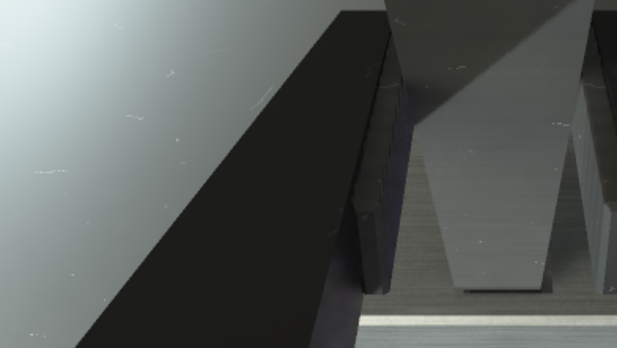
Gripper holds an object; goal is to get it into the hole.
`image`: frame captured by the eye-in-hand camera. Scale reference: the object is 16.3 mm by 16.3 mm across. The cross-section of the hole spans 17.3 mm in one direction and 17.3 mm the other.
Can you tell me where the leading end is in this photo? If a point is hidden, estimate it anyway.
x=497, y=247
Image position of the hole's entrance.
x=507, y=250
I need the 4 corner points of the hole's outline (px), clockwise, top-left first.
x=465, y=210, x=549, y=210, x=553, y=293, x=463, y=293
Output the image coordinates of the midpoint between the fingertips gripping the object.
x=492, y=44
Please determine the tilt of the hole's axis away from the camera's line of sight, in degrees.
22°
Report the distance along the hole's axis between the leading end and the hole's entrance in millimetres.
2.9 mm
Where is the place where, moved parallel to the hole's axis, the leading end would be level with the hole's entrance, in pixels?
x=497, y=253
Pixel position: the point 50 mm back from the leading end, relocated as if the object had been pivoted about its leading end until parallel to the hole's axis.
x=497, y=112
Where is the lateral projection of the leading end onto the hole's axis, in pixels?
x=507, y=245
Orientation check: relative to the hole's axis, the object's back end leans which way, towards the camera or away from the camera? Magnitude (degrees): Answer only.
towards, 7°
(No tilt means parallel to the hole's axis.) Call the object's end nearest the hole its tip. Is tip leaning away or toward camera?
away
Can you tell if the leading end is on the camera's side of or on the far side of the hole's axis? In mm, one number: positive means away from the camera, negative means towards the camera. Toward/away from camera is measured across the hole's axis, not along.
-0.5
